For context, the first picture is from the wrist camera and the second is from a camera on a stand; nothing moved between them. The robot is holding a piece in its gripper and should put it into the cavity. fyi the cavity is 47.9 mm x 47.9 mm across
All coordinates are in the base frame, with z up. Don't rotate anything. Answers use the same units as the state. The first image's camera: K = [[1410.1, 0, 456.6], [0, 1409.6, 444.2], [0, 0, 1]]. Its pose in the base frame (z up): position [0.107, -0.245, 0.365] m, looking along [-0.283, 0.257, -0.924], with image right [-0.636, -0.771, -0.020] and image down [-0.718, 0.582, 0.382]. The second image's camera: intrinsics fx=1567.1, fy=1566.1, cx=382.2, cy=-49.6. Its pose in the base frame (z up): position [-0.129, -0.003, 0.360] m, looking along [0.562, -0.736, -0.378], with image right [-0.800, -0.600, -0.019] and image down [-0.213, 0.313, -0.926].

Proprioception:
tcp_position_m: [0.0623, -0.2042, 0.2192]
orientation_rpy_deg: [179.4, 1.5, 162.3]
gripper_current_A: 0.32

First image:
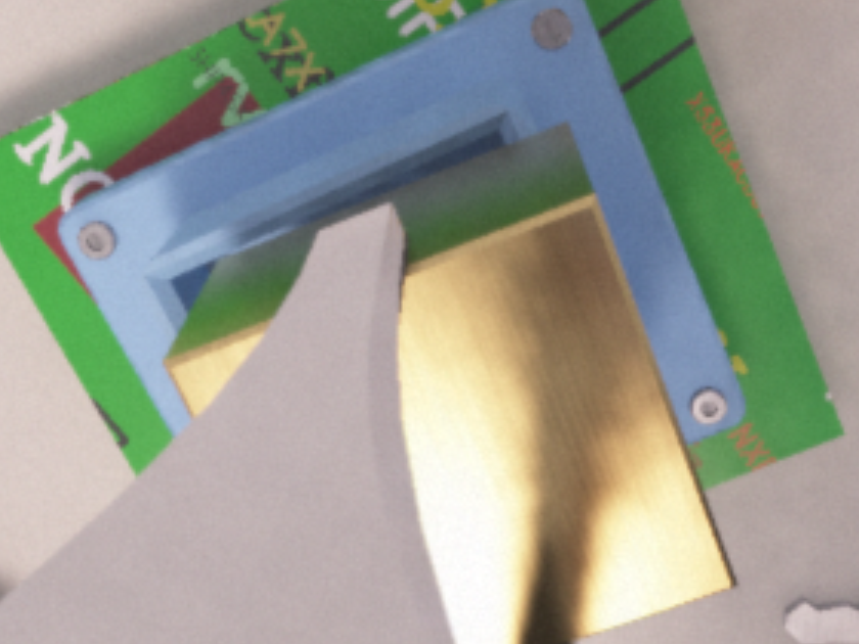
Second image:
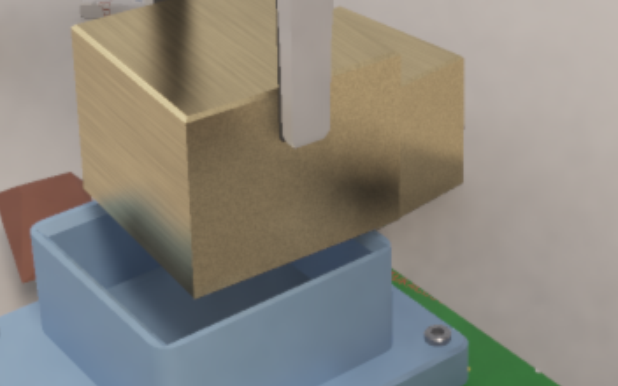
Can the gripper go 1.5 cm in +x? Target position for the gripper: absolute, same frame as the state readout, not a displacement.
[0.0773, -0.2042, 0.2192]

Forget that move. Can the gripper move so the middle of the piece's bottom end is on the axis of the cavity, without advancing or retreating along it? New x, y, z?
[0.0641, -0.1966, 0.2192]
